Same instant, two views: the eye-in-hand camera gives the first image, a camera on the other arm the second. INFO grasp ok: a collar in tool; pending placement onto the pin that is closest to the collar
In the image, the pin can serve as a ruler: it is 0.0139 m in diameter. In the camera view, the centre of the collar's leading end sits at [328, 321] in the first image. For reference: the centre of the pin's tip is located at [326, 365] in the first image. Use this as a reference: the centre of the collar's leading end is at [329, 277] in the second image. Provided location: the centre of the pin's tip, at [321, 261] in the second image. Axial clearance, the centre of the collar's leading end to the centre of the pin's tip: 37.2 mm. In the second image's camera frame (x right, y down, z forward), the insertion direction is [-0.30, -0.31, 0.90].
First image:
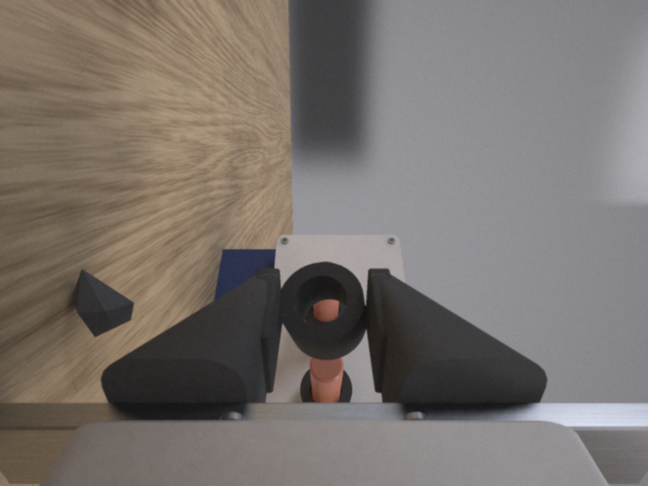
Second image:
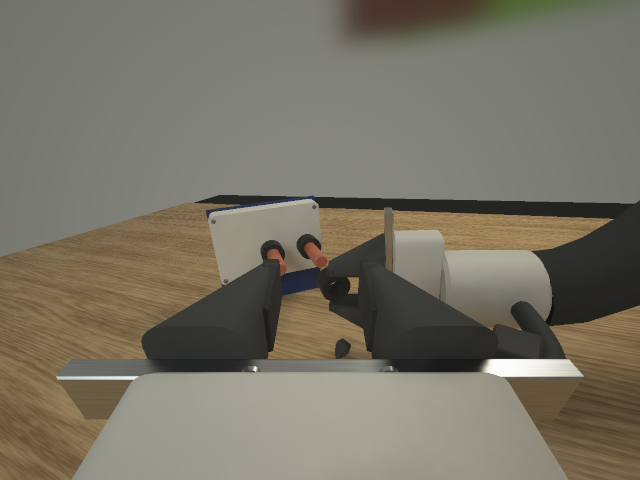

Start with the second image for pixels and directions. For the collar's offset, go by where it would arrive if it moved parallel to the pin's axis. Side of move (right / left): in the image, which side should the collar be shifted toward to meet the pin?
Right

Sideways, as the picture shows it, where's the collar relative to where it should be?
Too far left

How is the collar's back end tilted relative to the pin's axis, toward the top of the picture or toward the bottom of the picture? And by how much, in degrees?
Down, 8°
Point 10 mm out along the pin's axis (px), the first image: [326, 357]
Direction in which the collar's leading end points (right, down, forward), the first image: [0.14, 0.54, 0.83]
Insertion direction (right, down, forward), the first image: [0.00, 0.55, 0.83]
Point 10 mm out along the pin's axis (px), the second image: [324, 265]
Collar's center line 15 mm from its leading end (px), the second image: [335, 287]
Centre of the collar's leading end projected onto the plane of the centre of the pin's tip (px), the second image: [317, 262]
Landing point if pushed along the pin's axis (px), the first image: [327, 356]
